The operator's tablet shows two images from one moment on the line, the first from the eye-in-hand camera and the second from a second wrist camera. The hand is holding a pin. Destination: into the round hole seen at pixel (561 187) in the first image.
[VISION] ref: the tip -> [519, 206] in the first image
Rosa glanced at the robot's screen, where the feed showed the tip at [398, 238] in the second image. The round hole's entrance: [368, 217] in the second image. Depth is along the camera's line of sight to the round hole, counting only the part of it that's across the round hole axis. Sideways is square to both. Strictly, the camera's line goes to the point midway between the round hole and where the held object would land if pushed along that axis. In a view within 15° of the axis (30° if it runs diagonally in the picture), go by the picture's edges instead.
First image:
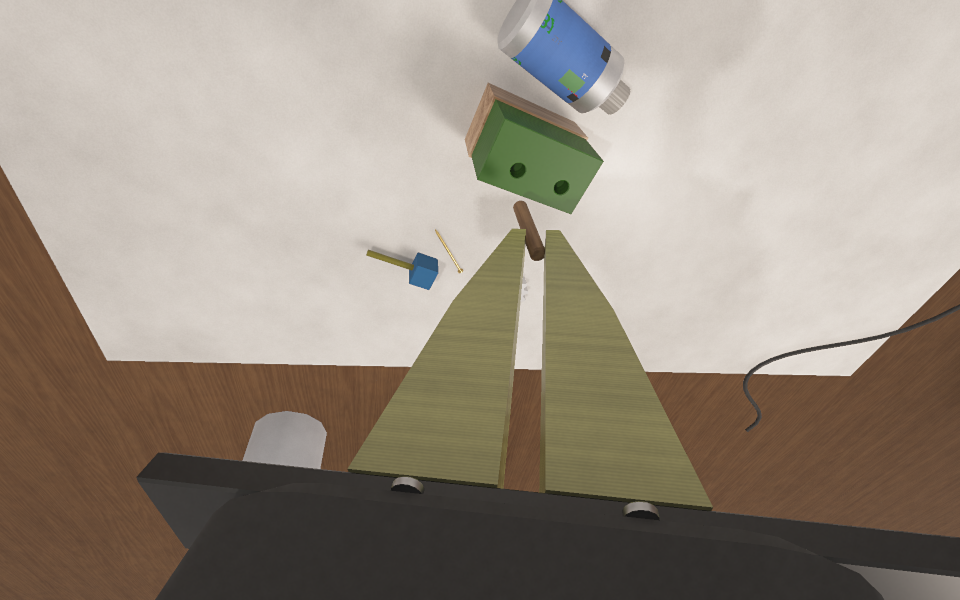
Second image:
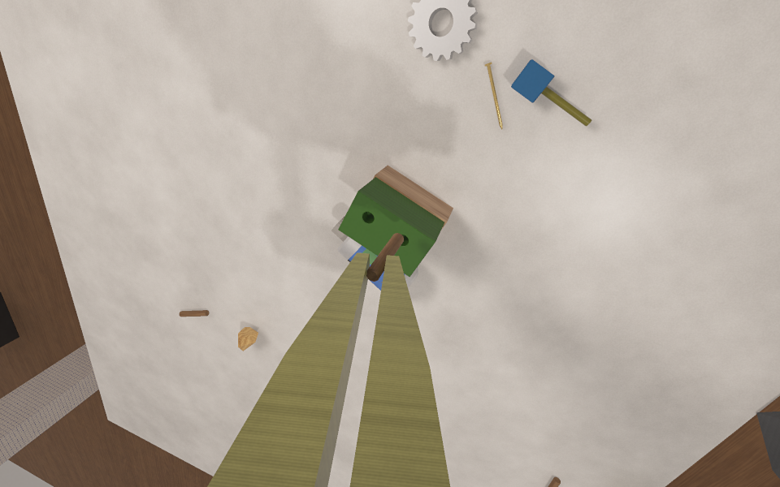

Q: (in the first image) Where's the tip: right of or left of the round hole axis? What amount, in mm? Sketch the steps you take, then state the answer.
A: Tip at [519, 206], round hole at [561, 187]
Gap along the axis ≈ 16.1 mm
Pushed straight in, it lands at [513, 190]
Its miss has a component of 44.2 px left
Scale that way ≈ 2.15 px/mm
Offset = 44.2 / 2.15 = 20.6 mm
Answer: left, 20.6 mm
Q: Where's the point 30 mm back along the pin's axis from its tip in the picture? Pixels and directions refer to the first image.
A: [533, 242]
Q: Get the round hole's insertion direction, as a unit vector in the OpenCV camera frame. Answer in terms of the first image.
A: [-0.11, -0.64, 0.76]
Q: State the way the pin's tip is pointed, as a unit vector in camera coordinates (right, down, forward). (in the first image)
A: [-0.11, -0.64, 0.76]
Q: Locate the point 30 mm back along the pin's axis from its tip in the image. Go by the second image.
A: [379, 265]
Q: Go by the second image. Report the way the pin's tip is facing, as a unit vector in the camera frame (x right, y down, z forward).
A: [0.31, -0.43, 0.85]
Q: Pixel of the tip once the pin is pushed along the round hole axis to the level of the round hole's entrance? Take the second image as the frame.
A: [406, 226]
